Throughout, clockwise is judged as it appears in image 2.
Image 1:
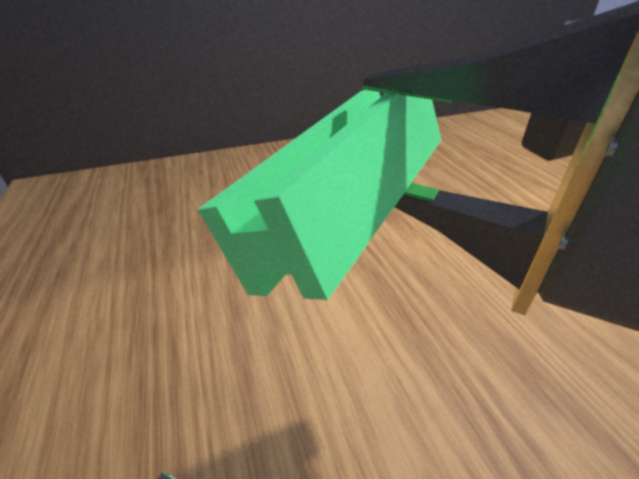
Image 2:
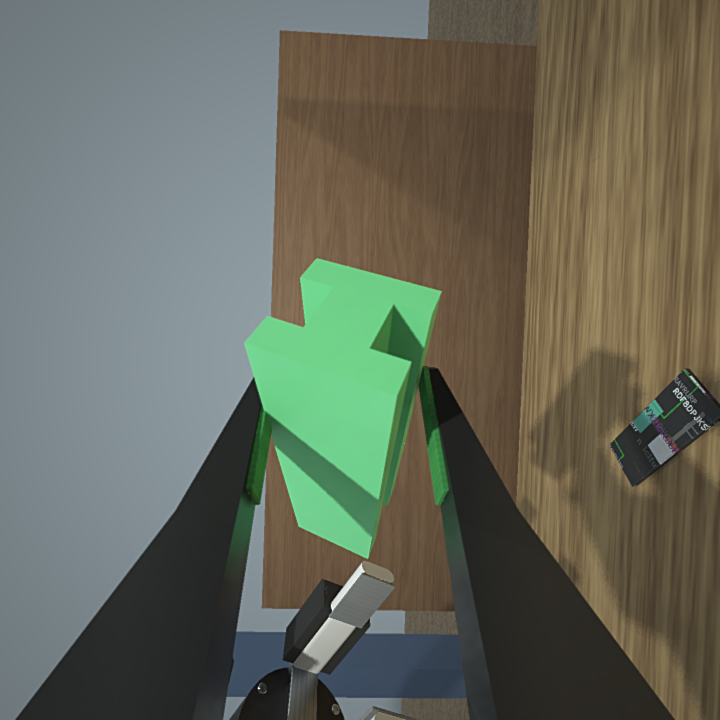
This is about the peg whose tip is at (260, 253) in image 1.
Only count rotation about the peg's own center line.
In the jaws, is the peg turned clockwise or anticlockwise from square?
clockwise

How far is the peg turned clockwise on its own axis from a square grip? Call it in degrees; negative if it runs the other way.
+23
